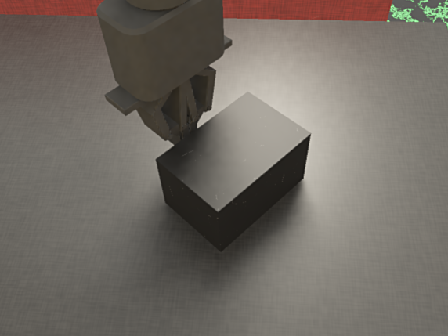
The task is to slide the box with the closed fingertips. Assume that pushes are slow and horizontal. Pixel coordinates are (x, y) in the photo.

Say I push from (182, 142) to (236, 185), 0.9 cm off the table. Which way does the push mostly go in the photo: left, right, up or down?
right

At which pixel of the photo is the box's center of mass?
(234, 169)

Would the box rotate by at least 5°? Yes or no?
No
